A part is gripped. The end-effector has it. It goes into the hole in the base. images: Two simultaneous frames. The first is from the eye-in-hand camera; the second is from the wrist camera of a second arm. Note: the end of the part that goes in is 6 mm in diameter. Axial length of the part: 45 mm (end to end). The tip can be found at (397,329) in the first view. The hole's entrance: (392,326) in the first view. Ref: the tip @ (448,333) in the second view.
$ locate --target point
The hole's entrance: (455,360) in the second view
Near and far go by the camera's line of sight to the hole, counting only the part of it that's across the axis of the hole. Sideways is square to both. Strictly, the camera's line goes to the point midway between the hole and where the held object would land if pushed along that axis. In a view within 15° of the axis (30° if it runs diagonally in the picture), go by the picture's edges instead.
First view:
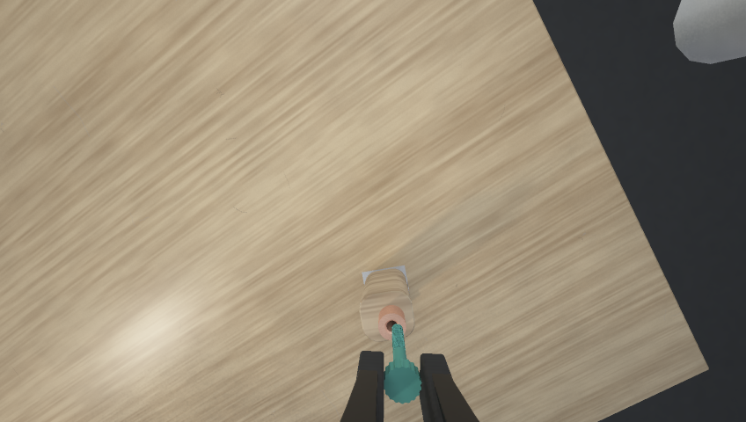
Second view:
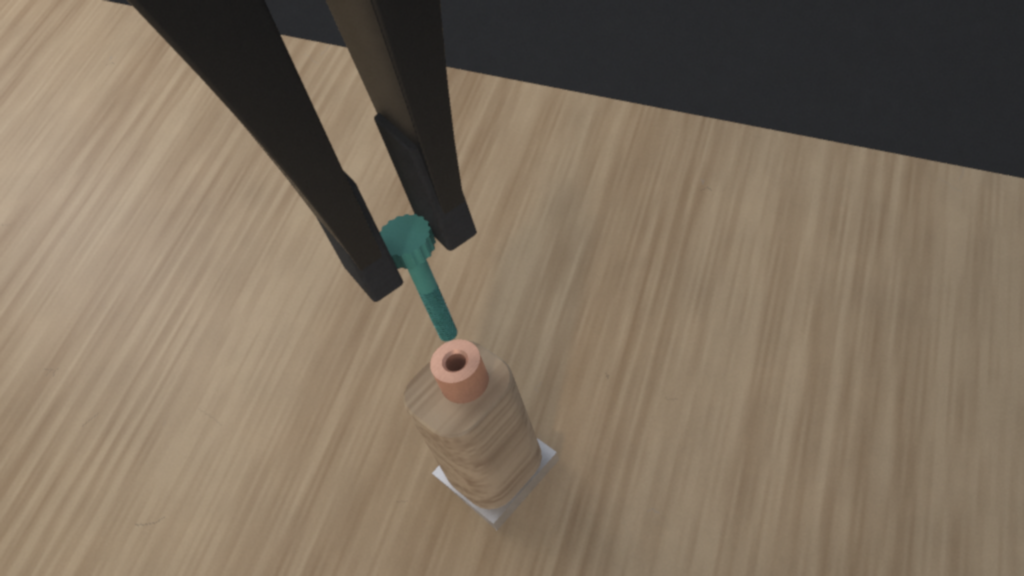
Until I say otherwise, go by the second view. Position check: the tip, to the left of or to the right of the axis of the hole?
Right
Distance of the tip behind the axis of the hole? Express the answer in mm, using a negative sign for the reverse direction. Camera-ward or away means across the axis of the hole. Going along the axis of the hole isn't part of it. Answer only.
3.5
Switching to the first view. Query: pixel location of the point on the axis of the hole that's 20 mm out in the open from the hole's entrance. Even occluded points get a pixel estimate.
(393,345)
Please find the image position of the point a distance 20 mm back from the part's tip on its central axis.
(399,349)
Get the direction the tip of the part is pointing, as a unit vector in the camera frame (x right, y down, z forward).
[0.04, -0.06, 1.00]
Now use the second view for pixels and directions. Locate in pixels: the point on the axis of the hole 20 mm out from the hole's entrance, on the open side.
(437,322)
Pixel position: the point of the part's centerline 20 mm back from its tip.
(430,293)
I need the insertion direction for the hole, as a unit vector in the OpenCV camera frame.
[0.20, 0.61, 0.77]
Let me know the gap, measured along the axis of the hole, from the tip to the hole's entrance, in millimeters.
8.8
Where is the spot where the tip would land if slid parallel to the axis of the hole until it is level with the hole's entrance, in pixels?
(455,350)
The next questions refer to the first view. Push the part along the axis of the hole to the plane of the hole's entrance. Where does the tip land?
(396,321)
